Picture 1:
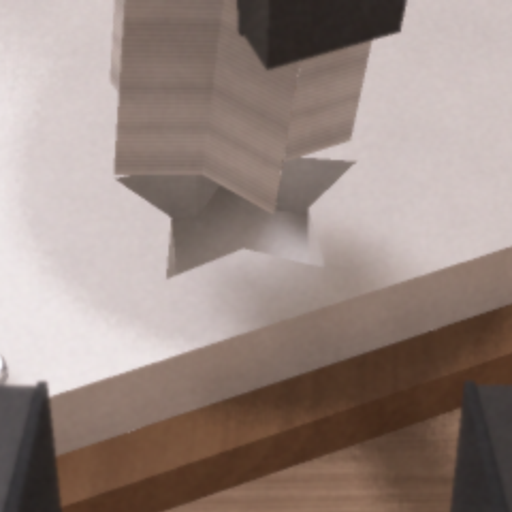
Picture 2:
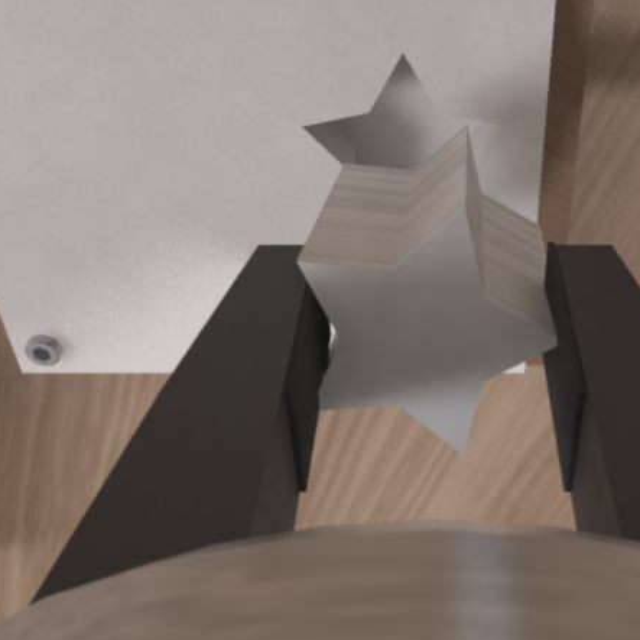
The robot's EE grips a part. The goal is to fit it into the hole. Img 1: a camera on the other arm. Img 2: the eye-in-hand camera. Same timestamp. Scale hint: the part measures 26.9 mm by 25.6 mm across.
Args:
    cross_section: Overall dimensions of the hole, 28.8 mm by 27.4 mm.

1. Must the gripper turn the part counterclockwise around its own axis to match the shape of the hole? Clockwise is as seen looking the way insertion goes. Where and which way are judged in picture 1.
yes
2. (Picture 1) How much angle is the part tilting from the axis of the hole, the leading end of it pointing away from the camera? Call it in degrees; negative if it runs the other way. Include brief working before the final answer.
Leading end at [220, 133]
10 mm back along its center line: [231, 48]
If it were straight, that would be at [215, 53]
The difference has a component of 6.2 px away from the camera
At about 6.34 px/mm, that's 6.2 / 6.34 = 1.0 mm
Its back end leans asin(1.0 / 10) = 6° that way, so its leading end points toward the camera
So: -6
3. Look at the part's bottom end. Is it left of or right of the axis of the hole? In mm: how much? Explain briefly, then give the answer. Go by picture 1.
Leading end at [220, 133], hole at [238, 197]
Gap along the axis ≈ 13.6 mm
Pushed straight in, it lands at [225, 227]
Its miss has a component of 14.3 px left
Scale that way ≈ 8.68 px/mm
Offset = 14.3 / 8.68 = 1.6 mm
So: left, 1.6 mm
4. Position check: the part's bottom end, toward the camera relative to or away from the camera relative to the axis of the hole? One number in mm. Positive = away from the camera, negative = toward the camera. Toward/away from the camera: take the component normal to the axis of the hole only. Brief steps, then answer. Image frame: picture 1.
Picture 1: leading end at [220, 133], hole at [238, 197]
Picture 2: leading end at [433, 225], hole at [405, 157]
Let g be the gap along the axis, d the offset away from picture 1's camera, and s the offset to the right in picture 1
s ≈ -1.6 mm
In picture 1 it looks 6.7 mm out along the axis: 0.74 g + 0.68 d = 6.7
In picture 2 it looks 4.3 mm across the axis (right is positive): -0.97 d + 0.26 s = 4.3
Solving: g = 13.5 mm, d = -4.9 mm
So: -4.9
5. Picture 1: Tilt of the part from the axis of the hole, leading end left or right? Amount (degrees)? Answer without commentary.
left, 9 degrees
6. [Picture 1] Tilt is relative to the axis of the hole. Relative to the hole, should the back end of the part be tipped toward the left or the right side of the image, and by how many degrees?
Toward the left side, 9 degrees
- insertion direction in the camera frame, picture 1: [0.03, 0.56, 0.83]
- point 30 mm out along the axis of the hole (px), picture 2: [397, 273]
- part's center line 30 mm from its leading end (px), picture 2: [421, 326]
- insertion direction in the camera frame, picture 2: [0.00, -0.60, 0.80]
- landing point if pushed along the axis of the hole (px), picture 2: [433, 177]
